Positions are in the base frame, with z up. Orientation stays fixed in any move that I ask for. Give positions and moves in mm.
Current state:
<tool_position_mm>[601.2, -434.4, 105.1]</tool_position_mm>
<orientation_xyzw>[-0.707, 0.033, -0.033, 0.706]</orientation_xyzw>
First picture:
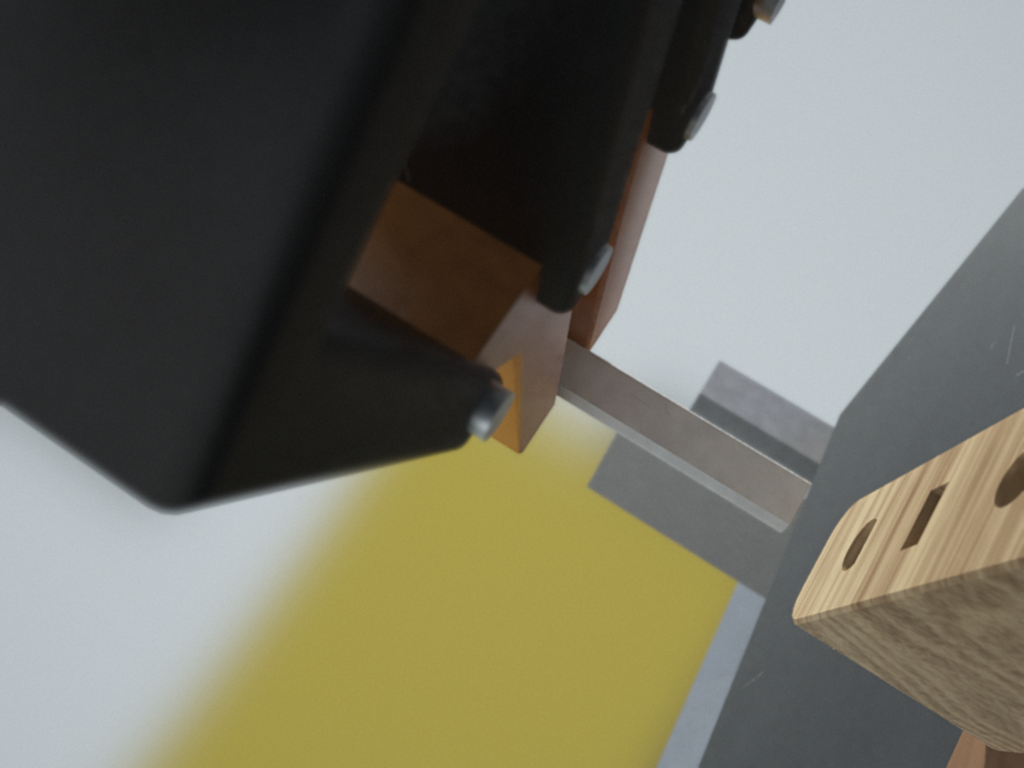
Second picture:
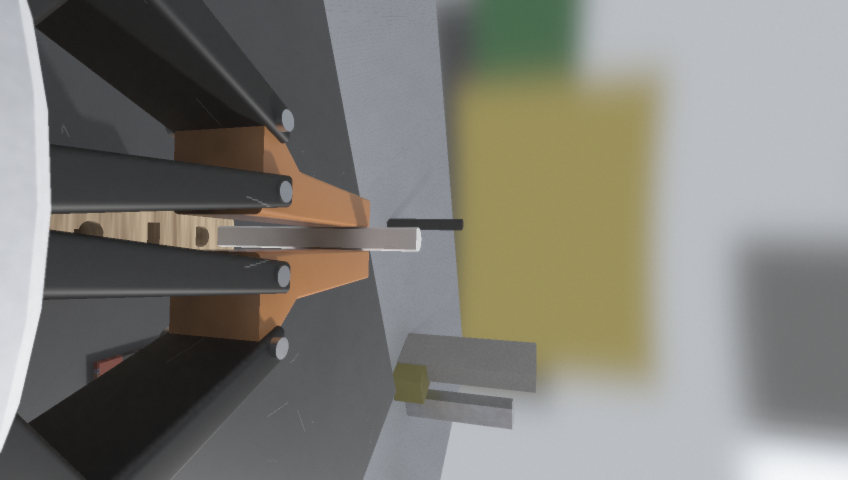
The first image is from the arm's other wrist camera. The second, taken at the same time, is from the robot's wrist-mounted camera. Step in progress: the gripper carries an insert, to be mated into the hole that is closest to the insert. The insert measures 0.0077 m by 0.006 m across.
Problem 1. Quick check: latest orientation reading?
[-0.707, 0.033, -0.033, 0.706]
